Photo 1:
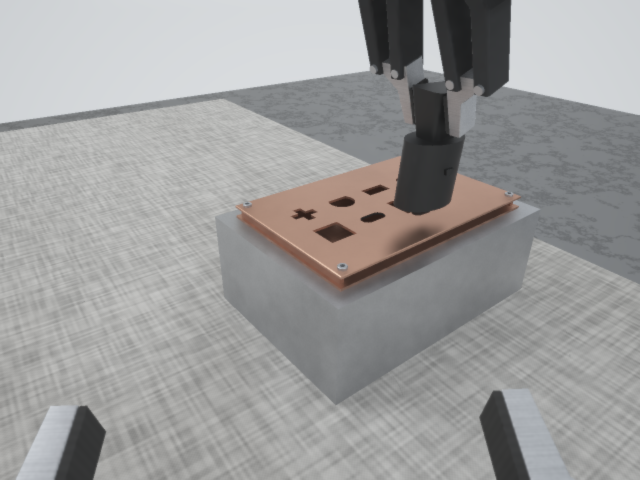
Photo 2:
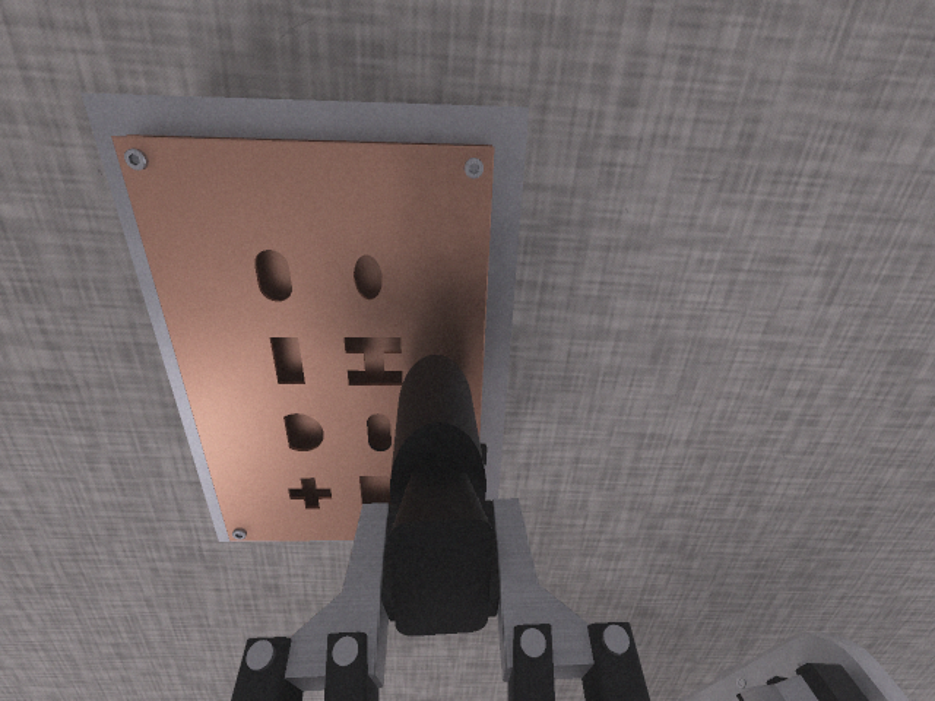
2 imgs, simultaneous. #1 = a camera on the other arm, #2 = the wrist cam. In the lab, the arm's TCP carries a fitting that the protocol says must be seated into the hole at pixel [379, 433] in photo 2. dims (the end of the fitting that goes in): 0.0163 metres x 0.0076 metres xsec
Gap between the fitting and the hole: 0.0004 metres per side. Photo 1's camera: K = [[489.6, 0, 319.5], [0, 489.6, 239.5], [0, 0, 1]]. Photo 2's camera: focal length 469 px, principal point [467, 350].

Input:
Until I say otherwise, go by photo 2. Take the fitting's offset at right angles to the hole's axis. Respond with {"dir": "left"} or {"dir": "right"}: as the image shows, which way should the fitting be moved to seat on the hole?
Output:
{"dir": "left"}
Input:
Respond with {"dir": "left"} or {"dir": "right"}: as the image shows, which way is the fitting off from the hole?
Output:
{"dir": "right"}
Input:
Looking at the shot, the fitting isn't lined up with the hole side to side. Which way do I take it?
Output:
Left
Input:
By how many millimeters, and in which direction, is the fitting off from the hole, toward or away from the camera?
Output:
20.7 mm toward the camera
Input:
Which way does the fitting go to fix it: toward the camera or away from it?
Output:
Away from the camera, 20.7 mm.
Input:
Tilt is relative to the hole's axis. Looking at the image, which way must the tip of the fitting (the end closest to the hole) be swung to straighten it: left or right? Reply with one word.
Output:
right
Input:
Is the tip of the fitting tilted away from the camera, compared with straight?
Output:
Yes
